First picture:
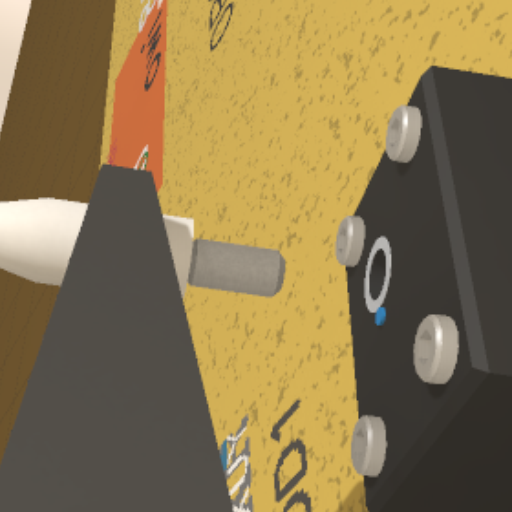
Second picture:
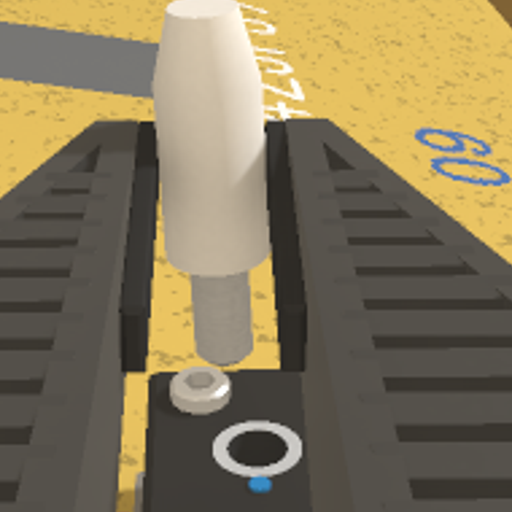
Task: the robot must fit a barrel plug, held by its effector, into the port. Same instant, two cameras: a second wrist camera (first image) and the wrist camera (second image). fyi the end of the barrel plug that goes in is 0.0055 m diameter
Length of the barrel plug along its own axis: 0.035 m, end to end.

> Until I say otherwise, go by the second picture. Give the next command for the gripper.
Move the barrel plug 0.28 cm to the right. Then slide it straight in.
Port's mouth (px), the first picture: [377, 274]
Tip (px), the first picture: [281, 274]
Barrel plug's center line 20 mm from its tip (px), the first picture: [109, 249]
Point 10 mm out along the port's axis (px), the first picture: [291, 261]
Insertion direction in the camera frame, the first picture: [0.99, 0.15, 0.05]
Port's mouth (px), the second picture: [257, 448]
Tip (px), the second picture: [224, 355]
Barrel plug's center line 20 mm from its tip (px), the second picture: [212, 160]
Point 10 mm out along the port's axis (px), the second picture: [255, 358]
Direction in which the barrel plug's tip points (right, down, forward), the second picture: [0.06, 0.95, 0.30]
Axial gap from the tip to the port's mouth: 1.04 cm
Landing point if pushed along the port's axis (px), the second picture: [228, 448]
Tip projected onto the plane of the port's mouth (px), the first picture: [369, 287]

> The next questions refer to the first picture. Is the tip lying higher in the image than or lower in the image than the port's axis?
Lower

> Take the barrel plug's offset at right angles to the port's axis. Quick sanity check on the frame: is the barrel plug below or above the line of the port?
Below
